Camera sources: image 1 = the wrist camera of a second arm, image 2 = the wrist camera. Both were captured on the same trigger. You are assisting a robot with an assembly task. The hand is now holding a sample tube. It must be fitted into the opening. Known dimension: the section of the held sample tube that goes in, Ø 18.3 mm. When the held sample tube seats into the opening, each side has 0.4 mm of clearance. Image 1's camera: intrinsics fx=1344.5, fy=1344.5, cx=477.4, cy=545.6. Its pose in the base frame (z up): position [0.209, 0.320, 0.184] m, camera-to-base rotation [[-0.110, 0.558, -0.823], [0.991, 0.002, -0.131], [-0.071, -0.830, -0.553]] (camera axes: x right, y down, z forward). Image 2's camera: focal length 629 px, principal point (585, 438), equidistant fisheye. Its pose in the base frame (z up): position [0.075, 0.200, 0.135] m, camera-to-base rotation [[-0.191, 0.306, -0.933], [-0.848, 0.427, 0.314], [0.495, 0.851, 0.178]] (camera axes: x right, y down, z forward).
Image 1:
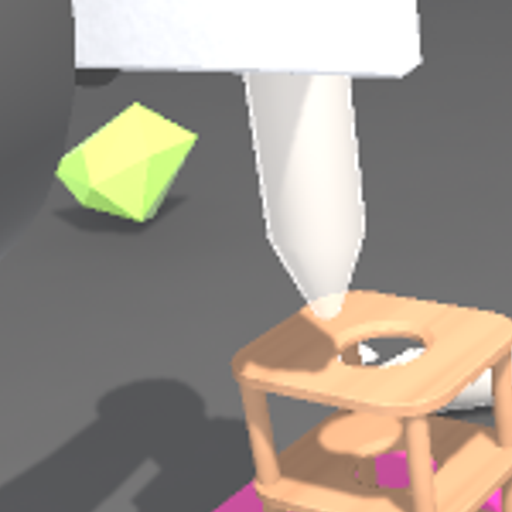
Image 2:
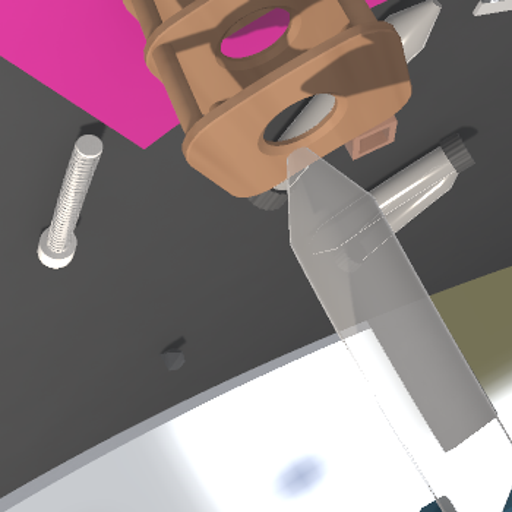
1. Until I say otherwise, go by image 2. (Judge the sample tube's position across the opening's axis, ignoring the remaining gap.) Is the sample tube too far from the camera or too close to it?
Too close to the camera, by 19 mm.
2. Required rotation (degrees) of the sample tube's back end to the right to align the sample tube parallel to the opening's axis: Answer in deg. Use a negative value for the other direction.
1
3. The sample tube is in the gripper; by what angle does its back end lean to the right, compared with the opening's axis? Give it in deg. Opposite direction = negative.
-1
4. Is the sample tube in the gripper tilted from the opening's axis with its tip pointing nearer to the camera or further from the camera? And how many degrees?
nearer, 1°
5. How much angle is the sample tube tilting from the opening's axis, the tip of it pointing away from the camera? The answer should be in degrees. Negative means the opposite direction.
-1
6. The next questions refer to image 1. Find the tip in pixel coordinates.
(327, 314)
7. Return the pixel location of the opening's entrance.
(380, 343)
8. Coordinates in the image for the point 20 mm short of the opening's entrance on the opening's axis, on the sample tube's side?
(369, 253)
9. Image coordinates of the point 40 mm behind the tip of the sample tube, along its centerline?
(300, 106)
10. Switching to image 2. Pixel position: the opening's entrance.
(303, 124)
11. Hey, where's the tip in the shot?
(297, 154)
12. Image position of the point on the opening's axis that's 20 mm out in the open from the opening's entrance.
(339, 192)
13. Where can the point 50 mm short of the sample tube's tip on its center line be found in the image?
(416, 373)
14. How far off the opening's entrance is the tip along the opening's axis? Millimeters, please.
15 mm
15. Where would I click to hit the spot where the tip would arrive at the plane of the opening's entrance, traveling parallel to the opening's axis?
(268, 97)
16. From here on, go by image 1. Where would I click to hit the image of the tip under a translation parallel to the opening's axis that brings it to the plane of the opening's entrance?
(337, 384)
